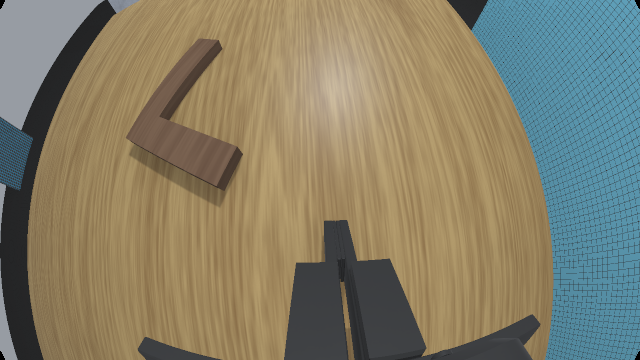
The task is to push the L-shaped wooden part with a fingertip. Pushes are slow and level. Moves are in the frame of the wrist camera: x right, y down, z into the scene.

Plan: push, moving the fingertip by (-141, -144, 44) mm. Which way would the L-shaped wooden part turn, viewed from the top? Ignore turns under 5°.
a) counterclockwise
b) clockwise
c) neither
a

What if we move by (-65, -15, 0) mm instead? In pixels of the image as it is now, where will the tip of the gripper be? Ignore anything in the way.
(221, 201)
